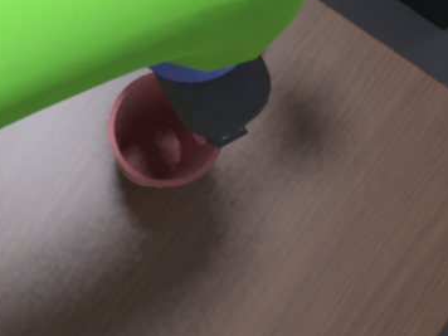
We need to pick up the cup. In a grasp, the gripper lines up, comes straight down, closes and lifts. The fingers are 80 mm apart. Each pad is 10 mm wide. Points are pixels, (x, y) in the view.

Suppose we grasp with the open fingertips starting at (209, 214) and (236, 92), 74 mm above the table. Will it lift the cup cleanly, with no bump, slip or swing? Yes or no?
No
